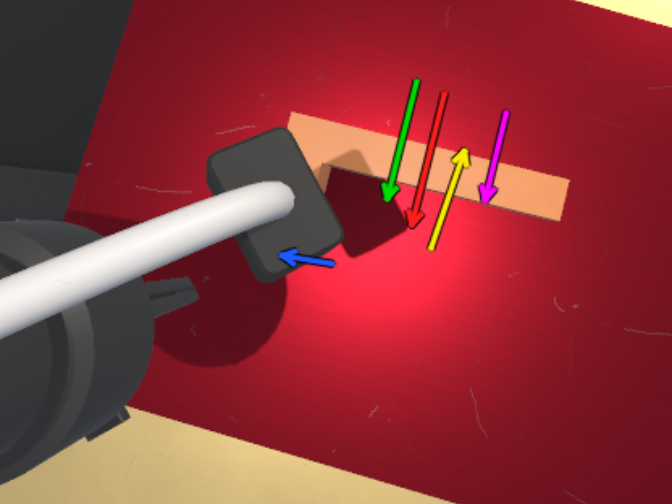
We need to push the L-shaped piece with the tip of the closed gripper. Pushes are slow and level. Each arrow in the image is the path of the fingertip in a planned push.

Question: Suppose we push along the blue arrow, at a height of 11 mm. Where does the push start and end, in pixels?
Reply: From (332, 263) to (281, 255)

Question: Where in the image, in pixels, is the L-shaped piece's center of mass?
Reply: (391, 178)

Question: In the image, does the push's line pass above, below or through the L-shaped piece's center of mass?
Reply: Below it

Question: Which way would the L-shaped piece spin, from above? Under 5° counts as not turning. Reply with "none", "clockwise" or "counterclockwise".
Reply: clockwise
